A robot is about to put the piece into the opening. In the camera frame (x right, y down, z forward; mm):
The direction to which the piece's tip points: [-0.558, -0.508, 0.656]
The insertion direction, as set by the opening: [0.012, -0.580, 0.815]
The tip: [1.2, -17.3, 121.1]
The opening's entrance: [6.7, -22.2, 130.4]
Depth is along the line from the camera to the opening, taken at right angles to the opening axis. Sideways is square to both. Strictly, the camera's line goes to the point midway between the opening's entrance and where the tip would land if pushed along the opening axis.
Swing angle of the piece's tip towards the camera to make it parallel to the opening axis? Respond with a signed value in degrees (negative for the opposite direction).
-4
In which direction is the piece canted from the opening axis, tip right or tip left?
Left
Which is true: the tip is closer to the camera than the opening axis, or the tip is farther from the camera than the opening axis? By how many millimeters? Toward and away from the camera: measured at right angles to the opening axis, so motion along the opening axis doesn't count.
1.8 mm closer
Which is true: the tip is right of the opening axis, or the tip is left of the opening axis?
Left
